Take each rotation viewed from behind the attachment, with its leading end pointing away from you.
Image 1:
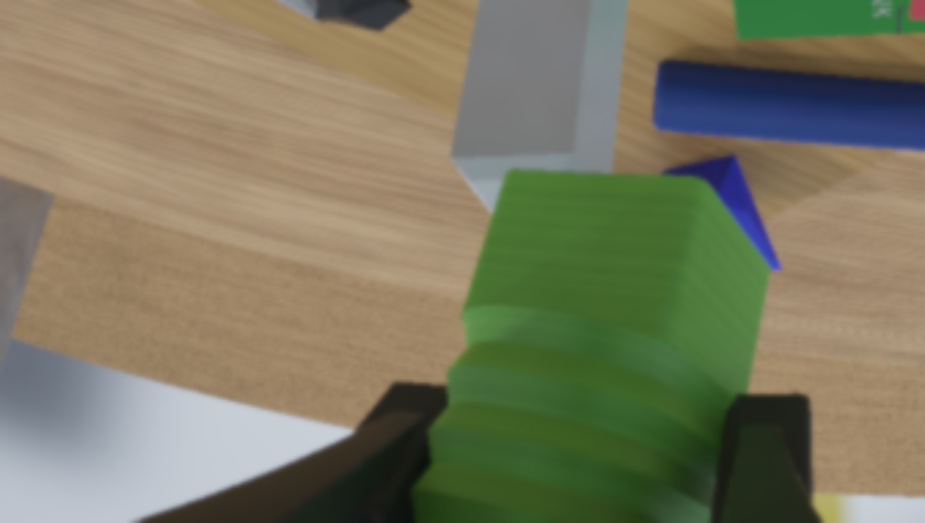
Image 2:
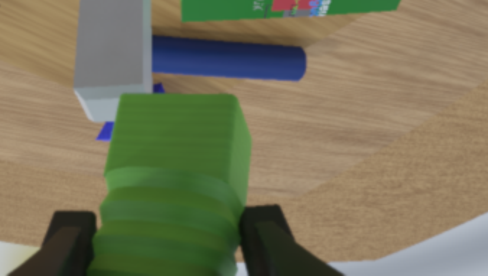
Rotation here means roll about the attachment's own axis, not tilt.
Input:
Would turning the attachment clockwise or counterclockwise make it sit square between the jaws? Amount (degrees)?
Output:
clockwise, 14.6 deg
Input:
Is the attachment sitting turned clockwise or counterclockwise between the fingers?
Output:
counterclockwise
